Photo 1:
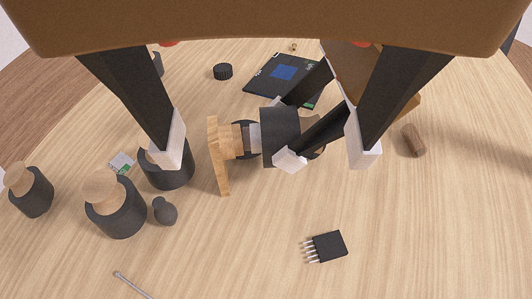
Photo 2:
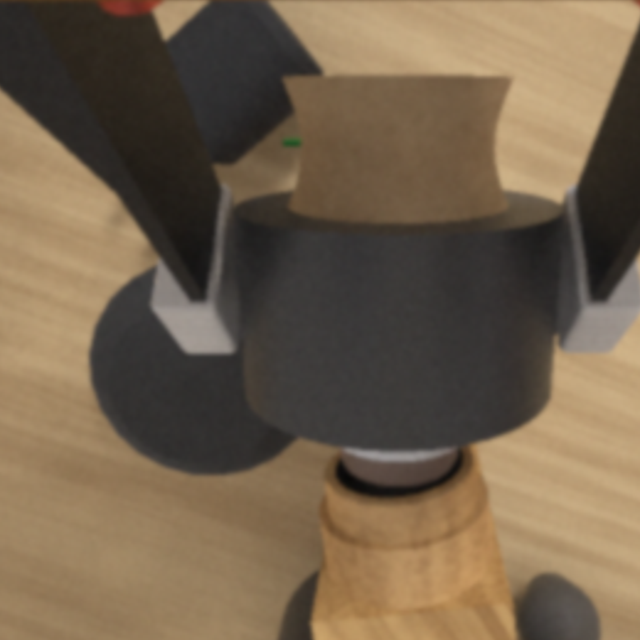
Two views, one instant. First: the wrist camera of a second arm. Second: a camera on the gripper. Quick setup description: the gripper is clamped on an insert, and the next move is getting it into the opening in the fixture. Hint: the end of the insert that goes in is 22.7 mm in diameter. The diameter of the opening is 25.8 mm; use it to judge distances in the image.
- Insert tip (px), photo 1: (243, 139)
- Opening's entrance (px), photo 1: (241, 139)
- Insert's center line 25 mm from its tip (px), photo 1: (270, 137)
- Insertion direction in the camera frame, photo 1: [-0.99, 0.14, -0.10]
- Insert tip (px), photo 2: (398, 456)
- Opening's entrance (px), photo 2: (399, 462)
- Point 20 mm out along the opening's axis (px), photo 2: (387, 368)
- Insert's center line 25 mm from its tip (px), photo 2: (398, 336)
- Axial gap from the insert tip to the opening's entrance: 1.3 mm
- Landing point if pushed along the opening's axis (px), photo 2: (399, 461)
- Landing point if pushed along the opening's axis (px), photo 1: (241, 139)
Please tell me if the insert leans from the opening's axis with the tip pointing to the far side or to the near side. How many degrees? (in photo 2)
1.6 deg to the far side
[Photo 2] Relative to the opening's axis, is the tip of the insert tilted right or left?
Left
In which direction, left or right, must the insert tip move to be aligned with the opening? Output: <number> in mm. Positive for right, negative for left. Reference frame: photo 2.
-0.1
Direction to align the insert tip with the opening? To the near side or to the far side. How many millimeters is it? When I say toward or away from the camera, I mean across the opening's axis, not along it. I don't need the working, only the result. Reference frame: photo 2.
0.1 mm to the near side
